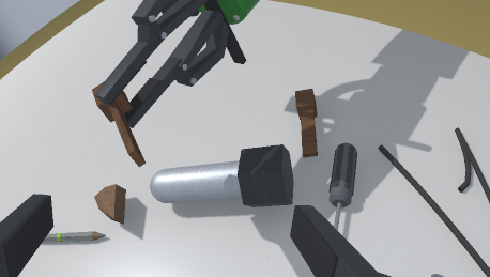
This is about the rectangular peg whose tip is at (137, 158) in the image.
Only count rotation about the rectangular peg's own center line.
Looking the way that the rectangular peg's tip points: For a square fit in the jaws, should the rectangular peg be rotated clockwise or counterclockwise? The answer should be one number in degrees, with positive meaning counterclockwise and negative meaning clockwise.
-4

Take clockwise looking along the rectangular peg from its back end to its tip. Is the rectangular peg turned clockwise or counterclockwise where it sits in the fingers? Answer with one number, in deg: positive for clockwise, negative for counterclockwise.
-4

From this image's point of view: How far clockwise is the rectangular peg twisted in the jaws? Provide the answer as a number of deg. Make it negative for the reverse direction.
4
